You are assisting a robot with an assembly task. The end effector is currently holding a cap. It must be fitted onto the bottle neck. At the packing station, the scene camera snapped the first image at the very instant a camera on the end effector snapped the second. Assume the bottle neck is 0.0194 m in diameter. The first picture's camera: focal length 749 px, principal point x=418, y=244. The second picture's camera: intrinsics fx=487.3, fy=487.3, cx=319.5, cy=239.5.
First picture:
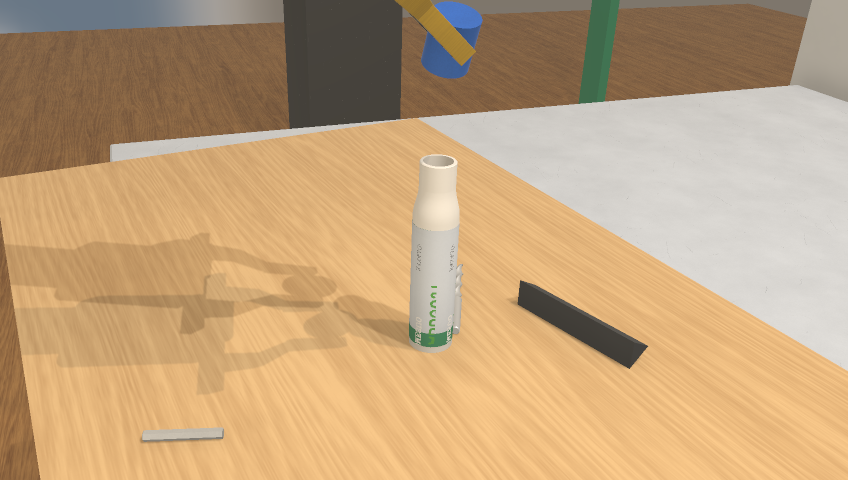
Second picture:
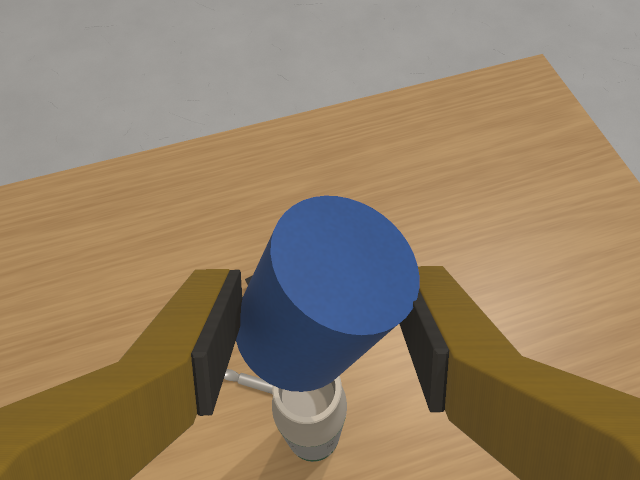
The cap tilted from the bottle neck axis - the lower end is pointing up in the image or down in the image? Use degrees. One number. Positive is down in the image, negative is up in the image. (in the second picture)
6
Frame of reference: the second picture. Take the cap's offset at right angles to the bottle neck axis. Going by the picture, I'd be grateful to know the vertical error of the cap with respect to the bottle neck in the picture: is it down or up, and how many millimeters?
Up, 1 mm
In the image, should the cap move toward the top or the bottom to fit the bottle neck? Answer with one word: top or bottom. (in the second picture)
bottom
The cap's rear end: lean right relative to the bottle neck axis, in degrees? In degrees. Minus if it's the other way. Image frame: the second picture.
19
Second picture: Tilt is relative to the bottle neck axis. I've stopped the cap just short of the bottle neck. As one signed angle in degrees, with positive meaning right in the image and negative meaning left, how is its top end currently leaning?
19°
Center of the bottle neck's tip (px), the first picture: x=438, y=160
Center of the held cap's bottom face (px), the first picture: x=444, y=64
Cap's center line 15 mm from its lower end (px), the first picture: x=451, y=37
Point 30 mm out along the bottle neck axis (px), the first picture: x=441, y=103
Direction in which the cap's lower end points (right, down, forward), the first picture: [-0.20, 0.69, 0.70]
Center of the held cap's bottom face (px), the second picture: x=295, y=330
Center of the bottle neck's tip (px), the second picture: x=306, y=386
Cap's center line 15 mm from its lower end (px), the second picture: x=321, y=295
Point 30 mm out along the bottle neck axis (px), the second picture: x=303, y=360
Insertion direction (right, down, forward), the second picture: [0.00, 0.47, 0.88]
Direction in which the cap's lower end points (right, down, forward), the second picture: [-0.33, 0.53, 0.78]
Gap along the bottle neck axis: 49 mm
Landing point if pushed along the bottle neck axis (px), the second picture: x=303, y=383
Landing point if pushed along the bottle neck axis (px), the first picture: x=440, y=160
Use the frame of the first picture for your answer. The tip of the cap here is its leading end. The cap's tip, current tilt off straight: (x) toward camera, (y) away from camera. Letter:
y
